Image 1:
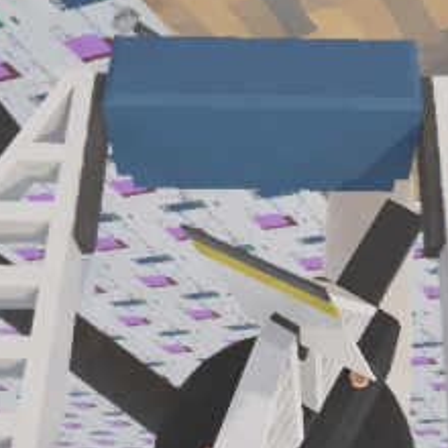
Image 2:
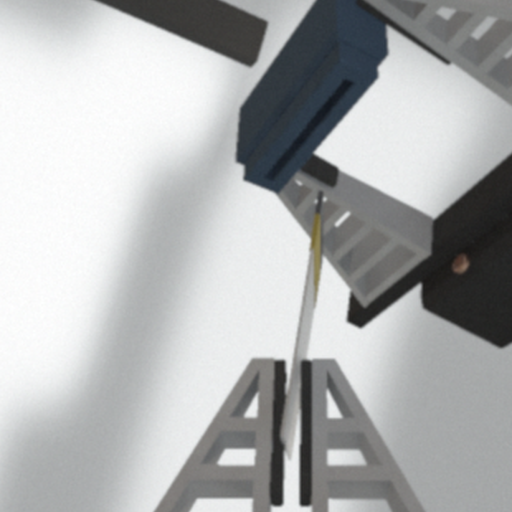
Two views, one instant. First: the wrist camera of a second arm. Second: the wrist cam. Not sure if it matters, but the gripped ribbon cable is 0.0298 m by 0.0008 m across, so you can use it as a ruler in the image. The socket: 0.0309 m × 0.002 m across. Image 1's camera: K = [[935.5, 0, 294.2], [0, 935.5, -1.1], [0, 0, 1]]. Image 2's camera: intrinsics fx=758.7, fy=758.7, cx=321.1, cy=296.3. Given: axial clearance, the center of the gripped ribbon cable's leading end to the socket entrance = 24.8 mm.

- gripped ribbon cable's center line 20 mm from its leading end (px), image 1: x=282, y=306
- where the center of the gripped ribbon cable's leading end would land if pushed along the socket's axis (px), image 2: x=320, y=129
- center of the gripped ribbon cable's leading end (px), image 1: x=248, y=255
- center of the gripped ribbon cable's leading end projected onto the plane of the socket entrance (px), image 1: x=246, y=176
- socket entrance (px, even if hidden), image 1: x=264, y=166
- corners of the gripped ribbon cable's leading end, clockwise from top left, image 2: x=318, y=191, x=323, y=192, x=322, y=259, x=318, y=259
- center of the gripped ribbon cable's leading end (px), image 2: x=320, y=229
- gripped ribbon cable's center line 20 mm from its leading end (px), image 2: x=304, y=337
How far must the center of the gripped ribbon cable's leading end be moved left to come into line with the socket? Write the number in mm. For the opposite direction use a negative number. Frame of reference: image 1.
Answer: -2.8
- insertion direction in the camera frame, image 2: [0.00, -0.83, 0.55]
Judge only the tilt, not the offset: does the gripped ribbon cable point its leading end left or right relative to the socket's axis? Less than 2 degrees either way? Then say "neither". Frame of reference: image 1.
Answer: left
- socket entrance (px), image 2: x=305, y=134
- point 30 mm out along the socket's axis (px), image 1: x=265, y=260
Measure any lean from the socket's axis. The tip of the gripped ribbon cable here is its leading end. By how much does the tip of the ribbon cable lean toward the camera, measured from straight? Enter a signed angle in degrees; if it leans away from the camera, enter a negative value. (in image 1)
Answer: -2°
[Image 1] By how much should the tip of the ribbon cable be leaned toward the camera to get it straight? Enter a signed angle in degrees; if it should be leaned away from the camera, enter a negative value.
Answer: 2°
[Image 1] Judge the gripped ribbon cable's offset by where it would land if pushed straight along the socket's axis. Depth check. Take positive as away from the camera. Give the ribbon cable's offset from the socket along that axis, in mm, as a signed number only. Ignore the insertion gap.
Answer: -1.7
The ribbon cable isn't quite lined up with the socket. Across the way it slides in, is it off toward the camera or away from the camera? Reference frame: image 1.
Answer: toward
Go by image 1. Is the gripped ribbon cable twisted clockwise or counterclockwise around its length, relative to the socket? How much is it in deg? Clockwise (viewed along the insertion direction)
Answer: 31 degrees counterclockwise
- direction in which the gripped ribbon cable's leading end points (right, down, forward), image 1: [-0.27, -0.65, -0.71]
